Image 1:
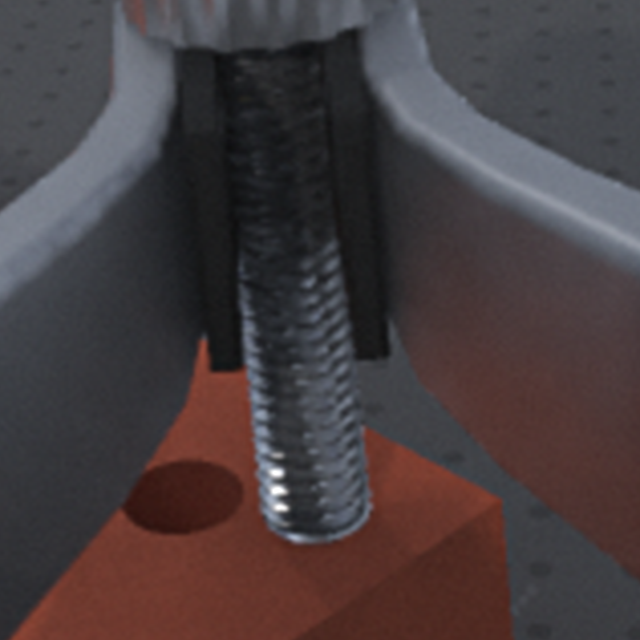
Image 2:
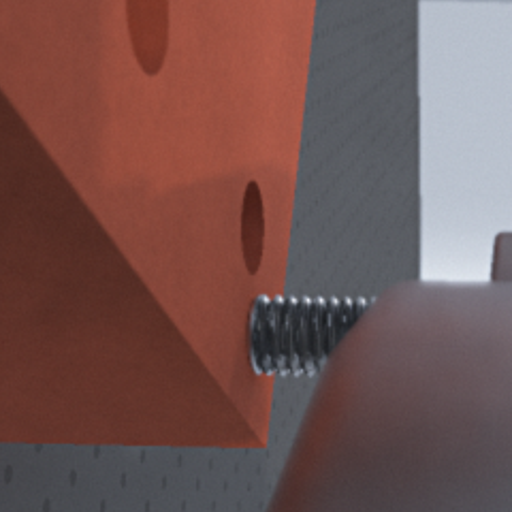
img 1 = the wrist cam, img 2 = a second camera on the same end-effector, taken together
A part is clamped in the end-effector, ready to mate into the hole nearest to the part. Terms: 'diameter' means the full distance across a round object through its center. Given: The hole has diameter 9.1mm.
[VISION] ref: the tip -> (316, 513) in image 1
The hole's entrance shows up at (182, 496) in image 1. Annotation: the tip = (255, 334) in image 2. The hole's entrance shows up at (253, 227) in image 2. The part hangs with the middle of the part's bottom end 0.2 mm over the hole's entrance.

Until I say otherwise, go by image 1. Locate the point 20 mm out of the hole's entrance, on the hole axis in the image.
(153, 250)

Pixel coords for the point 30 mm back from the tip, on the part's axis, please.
(276, 130)

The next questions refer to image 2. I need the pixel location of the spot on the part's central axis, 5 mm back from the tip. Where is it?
(307, 336)

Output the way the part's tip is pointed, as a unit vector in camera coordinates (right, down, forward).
[-1.00, -0.02, -0.01]

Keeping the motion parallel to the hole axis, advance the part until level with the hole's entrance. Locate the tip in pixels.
(253, 334)

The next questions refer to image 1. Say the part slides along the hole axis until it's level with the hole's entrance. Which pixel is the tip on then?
(317, 515)

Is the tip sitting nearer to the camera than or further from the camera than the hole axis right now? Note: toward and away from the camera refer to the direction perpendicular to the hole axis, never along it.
nearer

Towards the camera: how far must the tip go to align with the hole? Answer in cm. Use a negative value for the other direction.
-0.40
